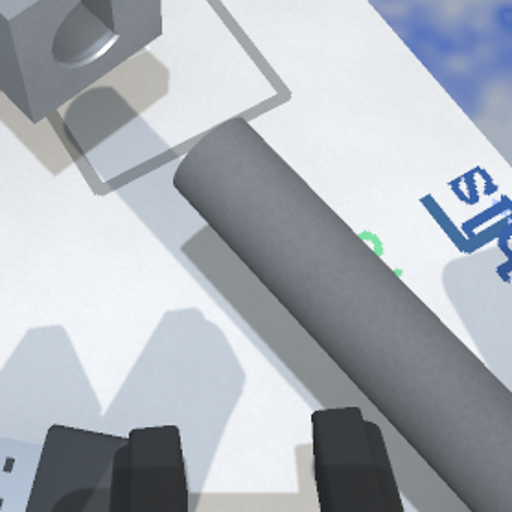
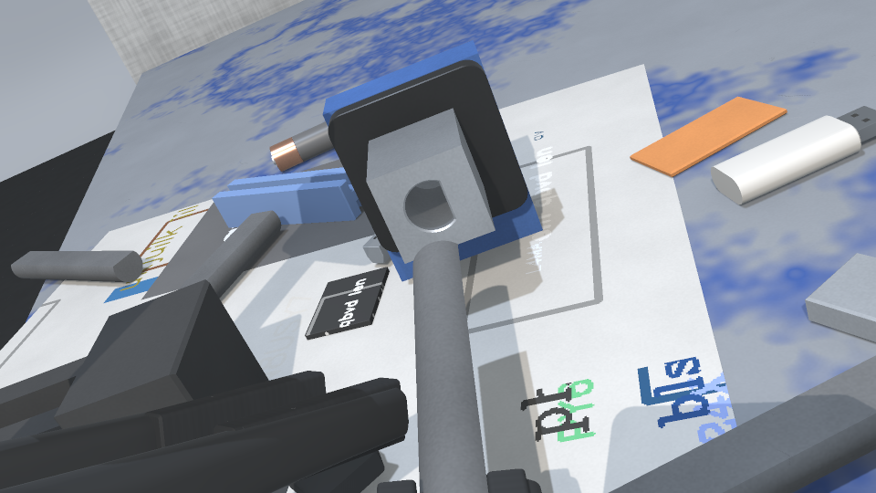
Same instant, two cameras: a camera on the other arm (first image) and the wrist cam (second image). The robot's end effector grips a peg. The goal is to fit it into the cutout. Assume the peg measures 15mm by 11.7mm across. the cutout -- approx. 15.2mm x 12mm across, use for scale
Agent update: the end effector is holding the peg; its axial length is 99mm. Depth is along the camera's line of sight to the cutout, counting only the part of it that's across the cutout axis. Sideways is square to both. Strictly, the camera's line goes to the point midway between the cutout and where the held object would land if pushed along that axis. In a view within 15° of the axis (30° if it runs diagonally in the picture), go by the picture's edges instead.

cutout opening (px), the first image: [93, 27]
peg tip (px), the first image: [211, 153]
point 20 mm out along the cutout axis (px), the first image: [176, 106]
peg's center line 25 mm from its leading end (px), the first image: [324, 273]
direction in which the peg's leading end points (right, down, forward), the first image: [-0.65, -0.67, 0.35]
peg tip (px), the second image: [442, 266]
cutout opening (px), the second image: [432, 206]
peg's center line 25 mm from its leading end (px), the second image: [447, 325]
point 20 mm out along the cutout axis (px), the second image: [436, 239]
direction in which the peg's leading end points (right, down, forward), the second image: [-0.04, -0.52, 0.86]
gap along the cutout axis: 28.0 mm
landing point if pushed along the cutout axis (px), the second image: [436, 218]
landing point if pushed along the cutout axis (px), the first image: [94, 42]

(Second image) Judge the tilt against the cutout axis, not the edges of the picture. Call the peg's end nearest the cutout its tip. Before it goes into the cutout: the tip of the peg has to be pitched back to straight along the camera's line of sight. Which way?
Away from the lens

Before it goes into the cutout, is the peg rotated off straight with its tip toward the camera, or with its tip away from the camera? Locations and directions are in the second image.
It's rotated with its tip toward the camera.

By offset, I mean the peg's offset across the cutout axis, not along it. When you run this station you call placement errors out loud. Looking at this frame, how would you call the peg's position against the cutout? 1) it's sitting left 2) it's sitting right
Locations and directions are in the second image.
2

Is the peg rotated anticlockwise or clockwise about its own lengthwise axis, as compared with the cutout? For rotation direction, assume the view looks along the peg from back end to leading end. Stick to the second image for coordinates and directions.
clockwise

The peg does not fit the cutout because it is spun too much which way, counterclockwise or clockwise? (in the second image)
clockwise

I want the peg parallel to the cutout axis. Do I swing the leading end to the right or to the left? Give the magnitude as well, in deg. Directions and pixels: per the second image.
1 degree left

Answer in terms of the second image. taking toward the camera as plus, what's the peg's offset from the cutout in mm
-3.7 mm

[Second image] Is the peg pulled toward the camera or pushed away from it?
pushed

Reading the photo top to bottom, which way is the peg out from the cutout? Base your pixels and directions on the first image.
Toward the bottom
